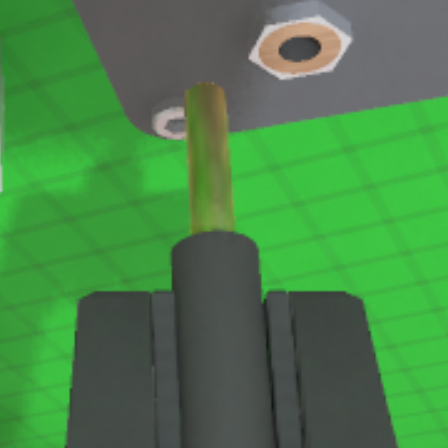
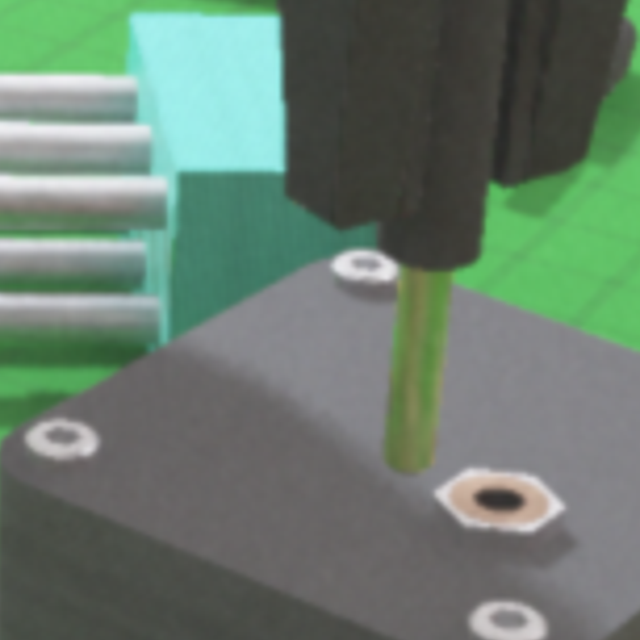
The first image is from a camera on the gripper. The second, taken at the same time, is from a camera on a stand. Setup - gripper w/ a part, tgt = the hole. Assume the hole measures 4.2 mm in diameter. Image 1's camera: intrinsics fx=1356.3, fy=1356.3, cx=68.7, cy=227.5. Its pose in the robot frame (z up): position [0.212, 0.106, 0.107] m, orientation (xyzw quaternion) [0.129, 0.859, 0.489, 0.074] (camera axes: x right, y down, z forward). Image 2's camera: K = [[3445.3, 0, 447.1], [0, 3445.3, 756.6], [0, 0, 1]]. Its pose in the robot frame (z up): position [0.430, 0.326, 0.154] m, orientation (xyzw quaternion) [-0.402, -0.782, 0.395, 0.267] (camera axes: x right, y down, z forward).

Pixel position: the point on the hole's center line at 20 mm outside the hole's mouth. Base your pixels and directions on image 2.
(528, 267)

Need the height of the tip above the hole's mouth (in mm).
5.5

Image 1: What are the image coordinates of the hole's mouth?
(299, 48)

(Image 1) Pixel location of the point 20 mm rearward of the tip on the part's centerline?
(215, 272)

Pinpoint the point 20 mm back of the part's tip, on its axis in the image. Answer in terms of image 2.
(431, 223)

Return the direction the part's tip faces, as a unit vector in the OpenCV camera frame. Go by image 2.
[-0.09, 0.84, 0.54]

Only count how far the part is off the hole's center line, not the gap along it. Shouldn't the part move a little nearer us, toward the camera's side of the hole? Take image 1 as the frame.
No

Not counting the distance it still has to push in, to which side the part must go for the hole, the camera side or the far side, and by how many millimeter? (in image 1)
To the far side, 2.1 mm.

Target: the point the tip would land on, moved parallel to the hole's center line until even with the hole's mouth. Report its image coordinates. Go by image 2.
(400, 529)

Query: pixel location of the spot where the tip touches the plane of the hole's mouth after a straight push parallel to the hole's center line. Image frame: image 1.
(201, 45)

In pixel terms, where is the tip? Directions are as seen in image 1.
(204, 91)

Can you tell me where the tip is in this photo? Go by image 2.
(407, 466)

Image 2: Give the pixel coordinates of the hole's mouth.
(499, 500)

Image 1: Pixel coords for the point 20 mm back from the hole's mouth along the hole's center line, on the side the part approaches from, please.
(318, 223)

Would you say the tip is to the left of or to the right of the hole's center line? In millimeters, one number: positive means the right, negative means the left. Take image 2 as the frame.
-7.3

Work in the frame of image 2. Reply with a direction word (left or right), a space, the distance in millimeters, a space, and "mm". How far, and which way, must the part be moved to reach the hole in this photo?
right 7.3 mm
